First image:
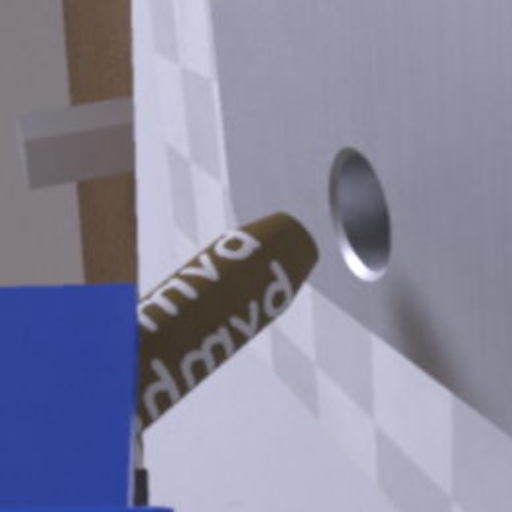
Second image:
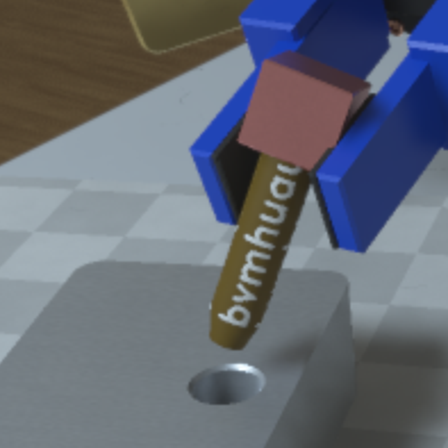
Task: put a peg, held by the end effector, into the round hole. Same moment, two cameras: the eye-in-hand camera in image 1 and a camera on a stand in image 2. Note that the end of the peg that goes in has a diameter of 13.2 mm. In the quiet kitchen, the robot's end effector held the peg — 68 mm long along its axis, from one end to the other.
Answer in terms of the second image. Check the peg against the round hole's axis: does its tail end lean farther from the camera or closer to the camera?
Farther
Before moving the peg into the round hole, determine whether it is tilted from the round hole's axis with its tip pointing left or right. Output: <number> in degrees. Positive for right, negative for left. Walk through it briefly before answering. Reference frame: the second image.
Tip at [226, 341]
50 mm back along its center line: [293, 146]
If it were straight, that would be at [200, 147]
The difference has a component of 93.4 px right
At about 4.41 px/mm, that's 93.4 / 4.41 = 21.2 mm
Its tail end leans asin(21.2 / 50) = 25° that way, so its tip points left
Answer: -25
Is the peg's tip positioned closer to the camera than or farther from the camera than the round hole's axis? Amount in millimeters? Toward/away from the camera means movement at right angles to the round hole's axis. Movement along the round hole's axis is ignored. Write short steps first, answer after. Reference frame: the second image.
The second image: tip at [226, 341], round hole at [226, 384]
The first image: tip at [295, 238], round hole at [357, 214]
Let g be the gap along the axis, d the offset away from the second image's camera, and s the offset to the right in the second image
s ≈ 1.5 mm
In the second image it looks 10.1 mm out along the axis: 0.86 g + 0.51 d = 10.1
In the first image it looks 8.8 mm out along the axis: 0.91 g - 0.41 d - 0.02 s = 8.8
Solving: g = 10.6 mm, d = 2.0 mm
Answer: Farther, 2.0 mm
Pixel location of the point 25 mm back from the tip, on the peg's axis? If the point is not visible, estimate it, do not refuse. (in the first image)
[158, 350]
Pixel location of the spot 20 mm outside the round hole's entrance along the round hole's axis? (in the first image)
[224, 242]
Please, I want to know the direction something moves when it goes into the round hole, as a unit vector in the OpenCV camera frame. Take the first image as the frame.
[0.95, -0.20, 0.24]
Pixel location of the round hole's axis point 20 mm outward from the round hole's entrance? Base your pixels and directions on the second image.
[216, 312]
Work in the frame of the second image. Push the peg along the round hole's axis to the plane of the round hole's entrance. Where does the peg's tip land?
[231, 379]
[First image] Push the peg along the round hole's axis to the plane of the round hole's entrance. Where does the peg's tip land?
[365, 223]
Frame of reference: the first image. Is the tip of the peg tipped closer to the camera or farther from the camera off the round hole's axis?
Farther
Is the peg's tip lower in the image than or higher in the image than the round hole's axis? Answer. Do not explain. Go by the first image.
Lower
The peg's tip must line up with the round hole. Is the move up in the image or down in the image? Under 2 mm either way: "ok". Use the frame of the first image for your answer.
ok
